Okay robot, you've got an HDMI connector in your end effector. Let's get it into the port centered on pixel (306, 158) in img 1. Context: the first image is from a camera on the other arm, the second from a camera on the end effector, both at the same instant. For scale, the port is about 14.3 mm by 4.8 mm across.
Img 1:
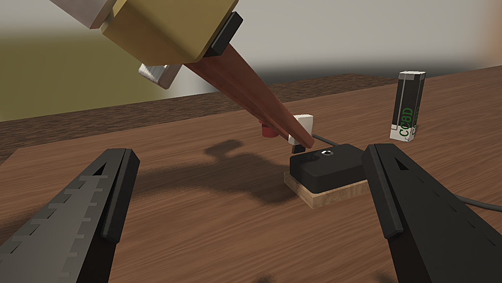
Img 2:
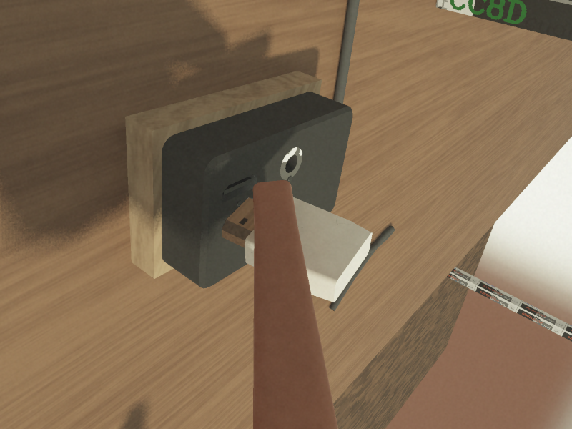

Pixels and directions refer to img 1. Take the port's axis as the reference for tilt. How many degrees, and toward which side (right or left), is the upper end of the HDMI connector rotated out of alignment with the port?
7° to the right

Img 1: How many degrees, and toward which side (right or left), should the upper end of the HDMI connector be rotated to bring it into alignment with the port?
7° to the left

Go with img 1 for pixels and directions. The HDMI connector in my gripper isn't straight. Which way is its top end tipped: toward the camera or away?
Away from the camera.

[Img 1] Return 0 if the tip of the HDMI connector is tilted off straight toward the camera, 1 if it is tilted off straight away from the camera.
0

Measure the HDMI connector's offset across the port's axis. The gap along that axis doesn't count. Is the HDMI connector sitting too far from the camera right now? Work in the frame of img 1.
No

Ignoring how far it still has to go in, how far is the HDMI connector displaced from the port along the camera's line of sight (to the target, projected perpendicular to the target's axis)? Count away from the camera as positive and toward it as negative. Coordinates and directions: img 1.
-5.8 mm

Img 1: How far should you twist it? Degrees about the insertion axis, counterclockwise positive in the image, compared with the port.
-12

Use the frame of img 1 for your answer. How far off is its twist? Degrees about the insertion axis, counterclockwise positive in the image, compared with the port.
+12

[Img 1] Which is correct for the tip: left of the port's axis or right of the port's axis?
left

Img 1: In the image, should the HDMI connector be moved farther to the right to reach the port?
Yes
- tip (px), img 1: [297, 152]
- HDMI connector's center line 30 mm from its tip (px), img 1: [302, 119]
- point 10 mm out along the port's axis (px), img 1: [306, 148]
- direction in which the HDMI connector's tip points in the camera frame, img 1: [-0.07, 0.94, 0.33]
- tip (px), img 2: [237, 214]
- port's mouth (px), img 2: [240, 187]
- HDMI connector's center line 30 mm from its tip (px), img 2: [341, 261]
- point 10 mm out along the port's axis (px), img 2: [267, 202]
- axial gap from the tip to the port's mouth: 8.3 mm
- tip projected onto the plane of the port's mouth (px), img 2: [214, 201]
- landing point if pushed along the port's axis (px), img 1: [297, 160]
